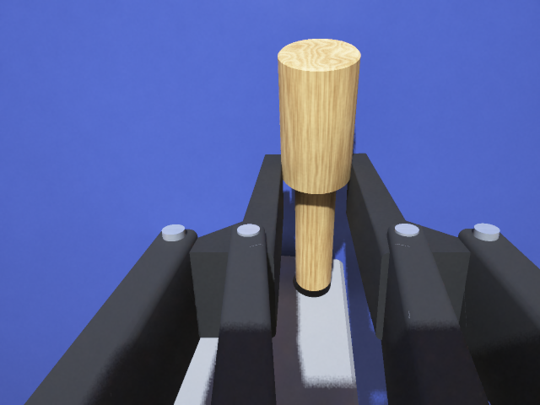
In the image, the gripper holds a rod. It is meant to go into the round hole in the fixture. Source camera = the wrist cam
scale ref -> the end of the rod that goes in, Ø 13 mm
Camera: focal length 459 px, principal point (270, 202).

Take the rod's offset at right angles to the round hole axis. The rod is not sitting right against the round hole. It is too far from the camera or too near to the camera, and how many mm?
Too near to the camera, by 1.4 mm.

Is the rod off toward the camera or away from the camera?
toward the camera

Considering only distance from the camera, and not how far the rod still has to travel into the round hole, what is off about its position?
It is too close to the camera

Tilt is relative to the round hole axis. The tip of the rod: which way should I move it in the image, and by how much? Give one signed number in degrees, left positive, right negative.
5°
